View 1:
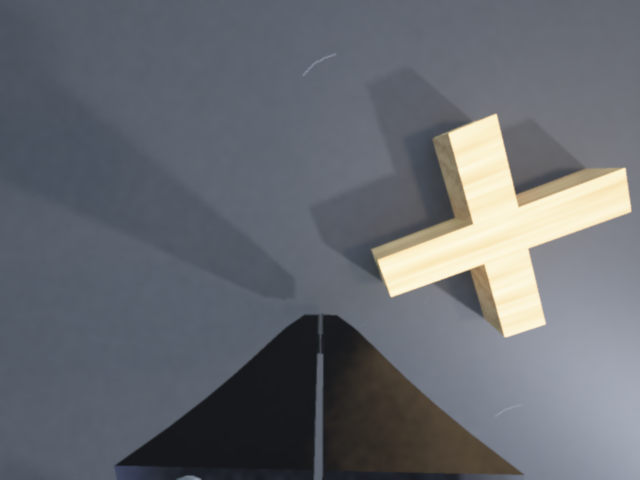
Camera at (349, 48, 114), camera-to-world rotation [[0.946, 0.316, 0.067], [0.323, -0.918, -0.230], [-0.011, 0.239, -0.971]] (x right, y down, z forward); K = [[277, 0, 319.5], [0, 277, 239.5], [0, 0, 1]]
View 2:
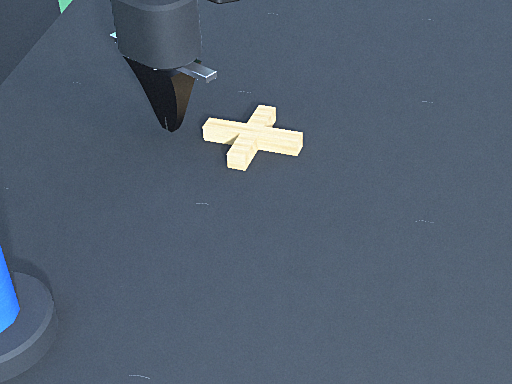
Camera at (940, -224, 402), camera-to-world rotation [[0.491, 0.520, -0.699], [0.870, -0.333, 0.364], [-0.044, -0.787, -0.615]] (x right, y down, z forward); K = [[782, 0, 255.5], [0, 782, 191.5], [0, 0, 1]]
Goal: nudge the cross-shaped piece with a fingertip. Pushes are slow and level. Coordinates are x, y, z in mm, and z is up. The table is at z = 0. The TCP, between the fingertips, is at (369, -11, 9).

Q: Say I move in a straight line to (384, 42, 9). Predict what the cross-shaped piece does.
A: It slides, and turns clockwise by about 25° (seen from above).

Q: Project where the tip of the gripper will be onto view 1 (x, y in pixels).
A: (402, 218)

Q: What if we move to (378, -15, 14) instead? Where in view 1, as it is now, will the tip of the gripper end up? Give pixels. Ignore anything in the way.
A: (340, 344)

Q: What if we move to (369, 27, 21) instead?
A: (355, 249)

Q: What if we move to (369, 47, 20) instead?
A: (376, 194)
